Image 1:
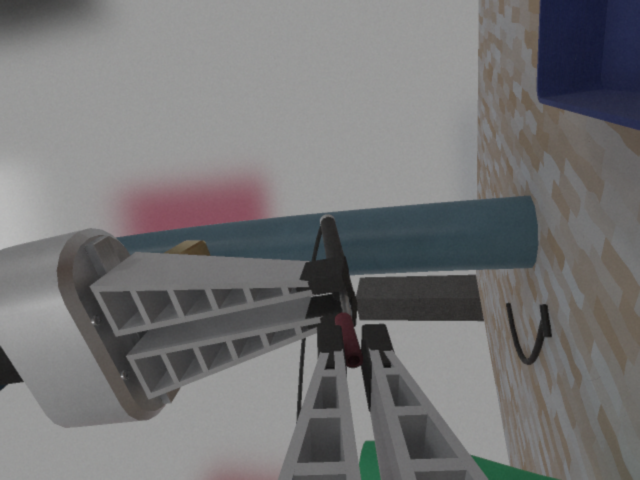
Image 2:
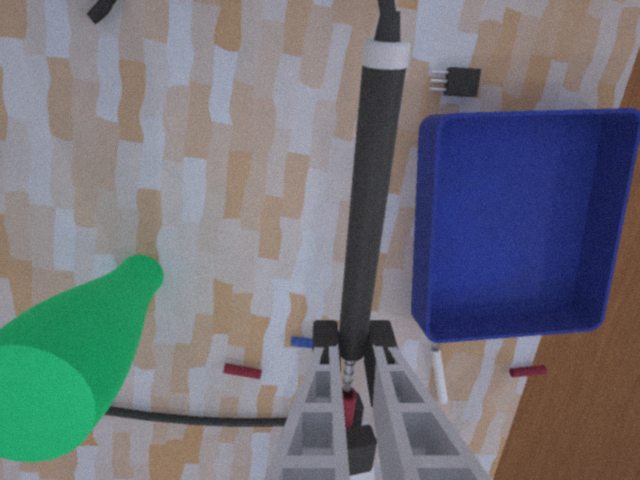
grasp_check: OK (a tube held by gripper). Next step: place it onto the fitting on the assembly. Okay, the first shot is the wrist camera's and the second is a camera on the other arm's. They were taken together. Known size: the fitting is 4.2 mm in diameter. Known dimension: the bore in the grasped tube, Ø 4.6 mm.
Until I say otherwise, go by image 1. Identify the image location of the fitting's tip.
(348, 318)

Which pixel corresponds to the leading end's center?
(343, 319)

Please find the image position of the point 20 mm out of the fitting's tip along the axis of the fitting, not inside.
(354, 346)

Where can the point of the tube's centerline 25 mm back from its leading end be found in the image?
(352, 355)

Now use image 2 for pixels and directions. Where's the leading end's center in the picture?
(347, 393)

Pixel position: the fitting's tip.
(346, 387)

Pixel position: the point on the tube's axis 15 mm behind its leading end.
(344, 414)

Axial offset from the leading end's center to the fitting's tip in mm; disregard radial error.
0.3 mm

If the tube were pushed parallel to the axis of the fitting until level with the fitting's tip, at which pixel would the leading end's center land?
(347, 393)

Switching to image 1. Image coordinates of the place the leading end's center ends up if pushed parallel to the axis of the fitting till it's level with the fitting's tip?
(342, 318)

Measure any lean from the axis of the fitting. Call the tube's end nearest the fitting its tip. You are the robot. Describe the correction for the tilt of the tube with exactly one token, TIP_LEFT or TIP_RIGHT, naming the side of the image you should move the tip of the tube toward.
TIP_RIGHT

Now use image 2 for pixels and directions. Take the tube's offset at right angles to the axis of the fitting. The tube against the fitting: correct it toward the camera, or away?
away
